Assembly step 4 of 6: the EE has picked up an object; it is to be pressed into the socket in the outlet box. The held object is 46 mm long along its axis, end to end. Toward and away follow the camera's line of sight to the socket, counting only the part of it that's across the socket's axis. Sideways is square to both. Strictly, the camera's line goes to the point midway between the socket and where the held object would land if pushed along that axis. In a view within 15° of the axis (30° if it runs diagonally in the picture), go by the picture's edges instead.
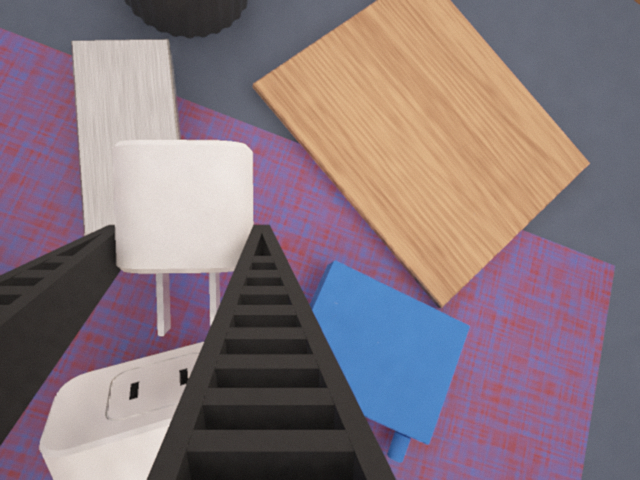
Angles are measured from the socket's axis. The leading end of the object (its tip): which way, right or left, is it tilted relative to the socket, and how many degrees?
Left, 13.0°
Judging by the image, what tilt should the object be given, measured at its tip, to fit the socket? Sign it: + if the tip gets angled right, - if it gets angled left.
13.0°
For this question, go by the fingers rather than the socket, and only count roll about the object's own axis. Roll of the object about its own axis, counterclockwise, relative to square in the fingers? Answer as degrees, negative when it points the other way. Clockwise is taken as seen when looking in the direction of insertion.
3.9
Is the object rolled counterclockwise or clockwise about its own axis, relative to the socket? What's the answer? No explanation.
clockwise
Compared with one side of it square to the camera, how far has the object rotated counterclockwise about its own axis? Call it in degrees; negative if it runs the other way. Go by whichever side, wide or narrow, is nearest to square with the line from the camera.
-12.0
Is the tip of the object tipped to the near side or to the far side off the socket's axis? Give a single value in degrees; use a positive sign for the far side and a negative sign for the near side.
-13.8
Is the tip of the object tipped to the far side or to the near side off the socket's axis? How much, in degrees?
near side, 13.8°
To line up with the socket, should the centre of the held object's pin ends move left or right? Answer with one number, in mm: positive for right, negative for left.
-10.6
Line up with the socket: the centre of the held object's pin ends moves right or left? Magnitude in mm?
left, 10.6 mm
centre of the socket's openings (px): (159, 383)
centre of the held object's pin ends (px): (190, 332)
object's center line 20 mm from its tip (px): (188, 253)
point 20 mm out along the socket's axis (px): (139, 318)
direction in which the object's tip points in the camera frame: [0.00, 1.00, 0.08]
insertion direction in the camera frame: [0.11, 0.92, 0.38]
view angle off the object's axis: 74.7°
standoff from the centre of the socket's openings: 14.3 mm
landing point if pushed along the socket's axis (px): (202, 378)
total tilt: 18.9°
